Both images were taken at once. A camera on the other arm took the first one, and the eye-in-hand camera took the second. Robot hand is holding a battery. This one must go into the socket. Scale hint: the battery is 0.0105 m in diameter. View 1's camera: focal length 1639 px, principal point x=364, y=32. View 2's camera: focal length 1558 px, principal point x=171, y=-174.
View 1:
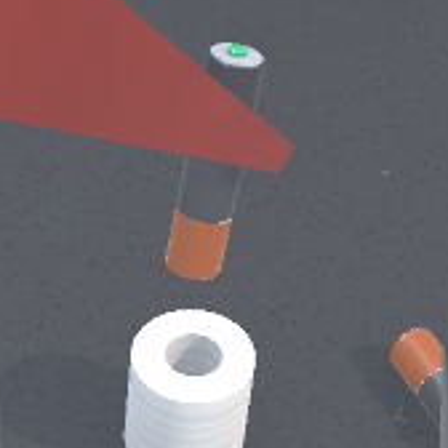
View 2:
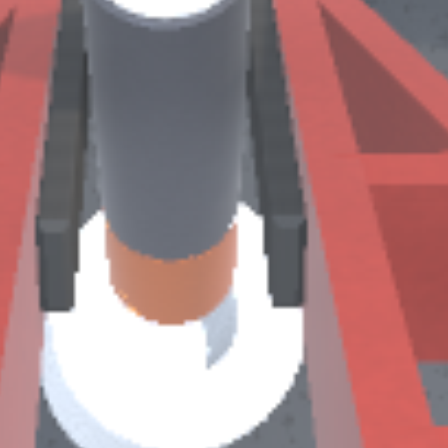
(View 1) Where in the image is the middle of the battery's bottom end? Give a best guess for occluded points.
x=192, y=266
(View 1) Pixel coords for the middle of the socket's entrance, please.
x=193, y=353
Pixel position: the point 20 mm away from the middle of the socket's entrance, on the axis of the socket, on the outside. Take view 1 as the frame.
x=202, y=279
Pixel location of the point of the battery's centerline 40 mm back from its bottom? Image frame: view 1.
x=232, y=74
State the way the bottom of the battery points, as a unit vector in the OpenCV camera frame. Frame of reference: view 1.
[-0.22, 0.91, 0.35]
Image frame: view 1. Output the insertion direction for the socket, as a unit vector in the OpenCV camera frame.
[-0.14, 0.81, 0.57]
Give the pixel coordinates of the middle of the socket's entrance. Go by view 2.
x=180, y=312
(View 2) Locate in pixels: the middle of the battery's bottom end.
x=171, y=264
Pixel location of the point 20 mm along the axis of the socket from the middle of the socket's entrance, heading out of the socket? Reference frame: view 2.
x=211, y=268
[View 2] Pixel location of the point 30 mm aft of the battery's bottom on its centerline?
x=168, y=72
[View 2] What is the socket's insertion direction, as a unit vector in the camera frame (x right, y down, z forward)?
[-0.12, 0.46, 0.88]
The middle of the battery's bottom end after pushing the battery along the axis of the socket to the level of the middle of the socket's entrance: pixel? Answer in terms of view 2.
x=144, y=310
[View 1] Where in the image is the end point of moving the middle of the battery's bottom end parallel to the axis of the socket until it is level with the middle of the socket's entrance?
x=184, y=342
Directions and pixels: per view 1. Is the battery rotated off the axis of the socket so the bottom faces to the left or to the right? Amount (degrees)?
Left, 5°
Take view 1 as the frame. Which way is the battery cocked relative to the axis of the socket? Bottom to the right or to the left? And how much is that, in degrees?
Left, 5°
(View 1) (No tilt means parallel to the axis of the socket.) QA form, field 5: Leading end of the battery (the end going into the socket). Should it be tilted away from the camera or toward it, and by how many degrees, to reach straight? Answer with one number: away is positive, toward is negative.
14°
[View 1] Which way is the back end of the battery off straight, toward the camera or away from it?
Away from the camera, by 14°.
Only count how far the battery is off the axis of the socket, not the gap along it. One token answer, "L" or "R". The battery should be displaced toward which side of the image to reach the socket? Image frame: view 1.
R
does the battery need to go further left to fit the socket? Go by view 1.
no
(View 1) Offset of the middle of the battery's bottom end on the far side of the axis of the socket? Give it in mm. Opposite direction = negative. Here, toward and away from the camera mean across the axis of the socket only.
2.6
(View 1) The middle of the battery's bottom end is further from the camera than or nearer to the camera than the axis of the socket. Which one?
Further
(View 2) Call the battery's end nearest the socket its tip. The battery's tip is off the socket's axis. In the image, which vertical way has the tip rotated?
Down
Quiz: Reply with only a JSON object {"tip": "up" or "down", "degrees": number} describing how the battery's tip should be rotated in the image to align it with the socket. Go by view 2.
{"tip": "up", "degrees": 13}
